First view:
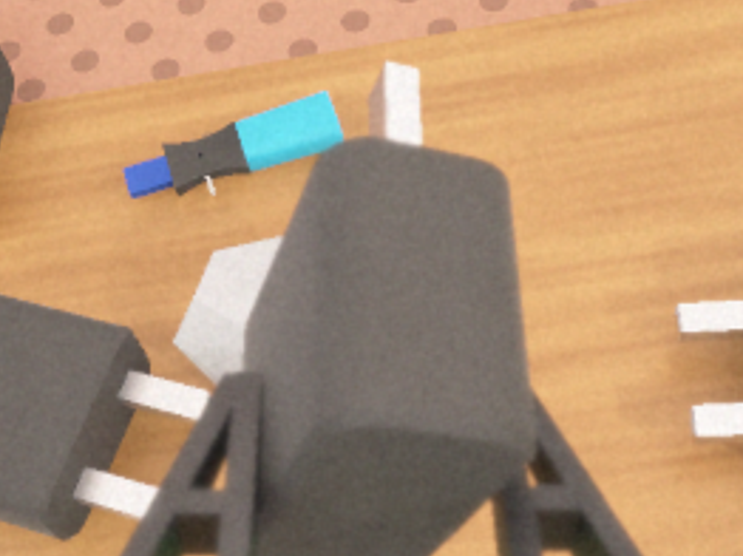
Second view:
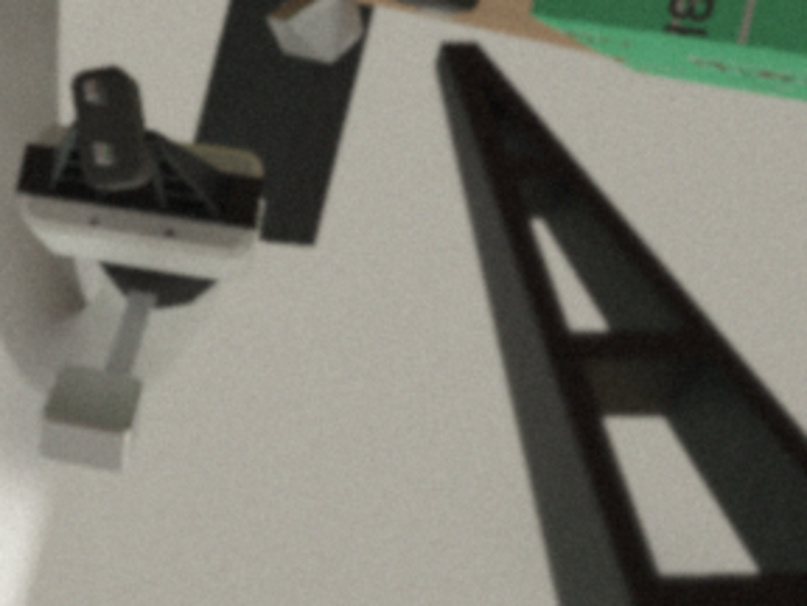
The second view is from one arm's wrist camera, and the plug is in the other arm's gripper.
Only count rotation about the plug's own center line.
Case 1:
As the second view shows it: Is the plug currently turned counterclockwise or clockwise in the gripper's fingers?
counterclockwise

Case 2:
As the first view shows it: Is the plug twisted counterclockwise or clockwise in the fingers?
clockwise

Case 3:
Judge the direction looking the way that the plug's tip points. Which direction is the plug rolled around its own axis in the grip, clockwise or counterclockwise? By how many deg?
18° clockwise
